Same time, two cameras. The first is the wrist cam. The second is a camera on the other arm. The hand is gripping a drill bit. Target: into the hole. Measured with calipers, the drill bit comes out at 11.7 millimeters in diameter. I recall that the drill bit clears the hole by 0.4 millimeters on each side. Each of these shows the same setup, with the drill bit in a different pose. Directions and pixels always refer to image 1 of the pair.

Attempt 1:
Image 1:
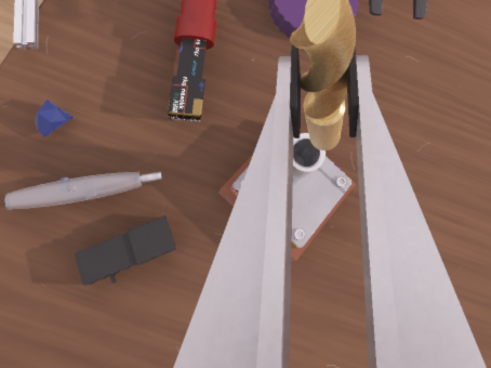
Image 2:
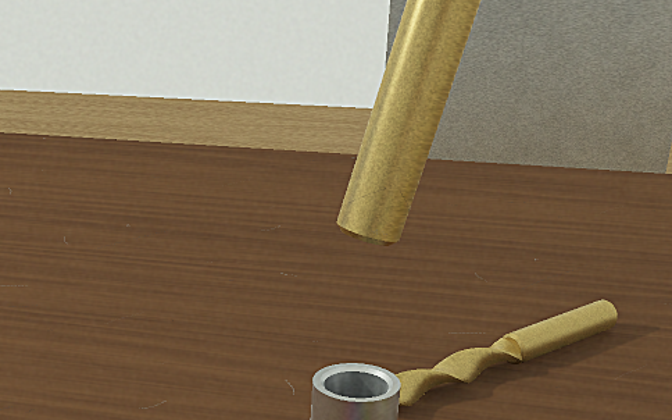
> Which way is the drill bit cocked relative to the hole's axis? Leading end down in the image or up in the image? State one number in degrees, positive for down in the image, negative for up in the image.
-5.5

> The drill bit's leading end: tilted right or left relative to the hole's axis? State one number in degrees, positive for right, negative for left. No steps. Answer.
15.3

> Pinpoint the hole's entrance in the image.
[306, 152]

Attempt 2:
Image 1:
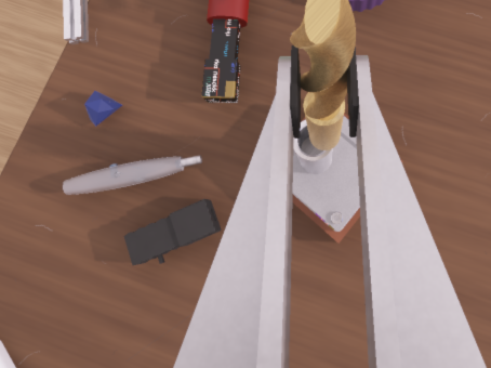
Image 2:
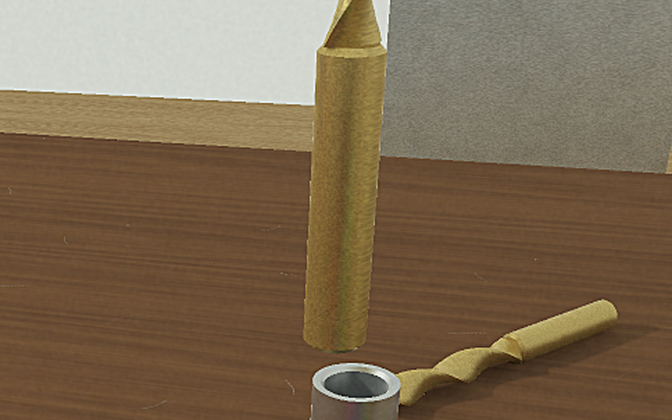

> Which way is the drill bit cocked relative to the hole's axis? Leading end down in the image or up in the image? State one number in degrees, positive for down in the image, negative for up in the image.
0.0

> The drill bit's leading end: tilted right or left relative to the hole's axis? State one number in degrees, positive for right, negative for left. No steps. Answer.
0.0

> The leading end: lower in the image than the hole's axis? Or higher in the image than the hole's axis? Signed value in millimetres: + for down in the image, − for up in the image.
0

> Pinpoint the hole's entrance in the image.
[312, 139]

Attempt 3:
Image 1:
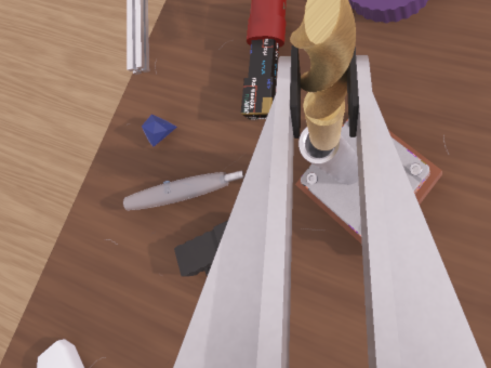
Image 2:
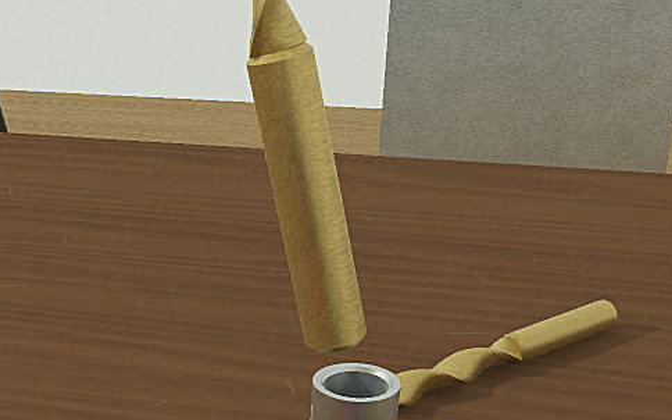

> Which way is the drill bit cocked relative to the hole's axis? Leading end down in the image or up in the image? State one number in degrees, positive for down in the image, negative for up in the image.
-4.2

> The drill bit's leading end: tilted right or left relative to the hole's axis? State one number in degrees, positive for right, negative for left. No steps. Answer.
-13.0

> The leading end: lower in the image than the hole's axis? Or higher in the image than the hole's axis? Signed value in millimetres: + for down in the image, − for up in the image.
-1

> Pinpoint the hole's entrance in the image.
[319, 142]

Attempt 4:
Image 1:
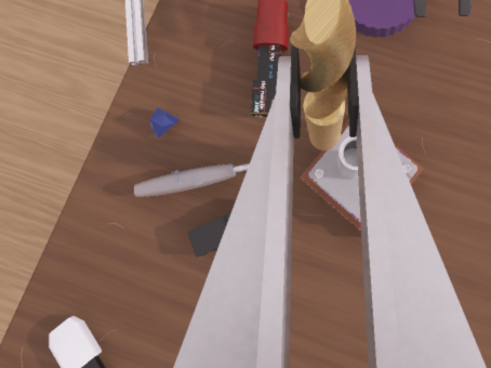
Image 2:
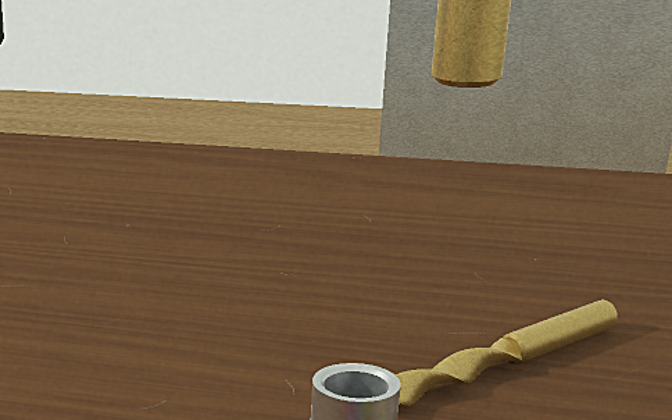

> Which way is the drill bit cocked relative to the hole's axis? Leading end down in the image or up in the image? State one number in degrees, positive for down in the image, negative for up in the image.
0.0

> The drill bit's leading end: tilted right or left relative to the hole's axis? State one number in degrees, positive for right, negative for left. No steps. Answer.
0.0

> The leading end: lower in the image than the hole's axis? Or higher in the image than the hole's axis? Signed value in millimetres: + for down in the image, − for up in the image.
1

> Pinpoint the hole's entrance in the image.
[356, 152]

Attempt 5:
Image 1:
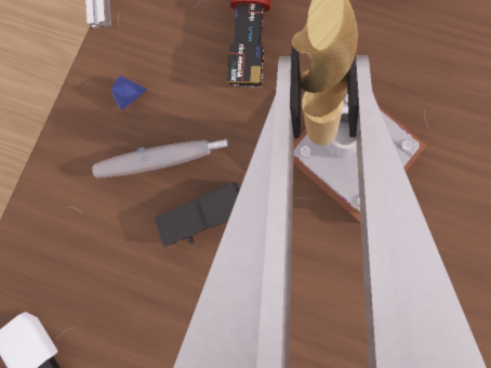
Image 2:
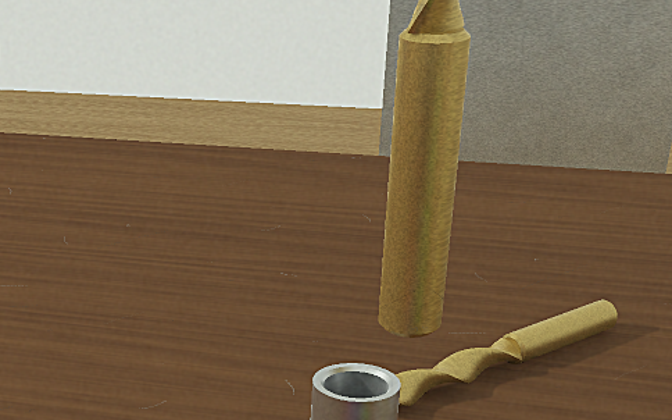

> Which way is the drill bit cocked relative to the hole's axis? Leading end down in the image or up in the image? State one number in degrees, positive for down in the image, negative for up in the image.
1.7

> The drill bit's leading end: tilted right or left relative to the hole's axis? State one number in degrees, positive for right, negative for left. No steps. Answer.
-0.7

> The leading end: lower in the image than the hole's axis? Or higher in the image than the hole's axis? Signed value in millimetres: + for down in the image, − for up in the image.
2

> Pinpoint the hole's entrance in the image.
[346, 127]
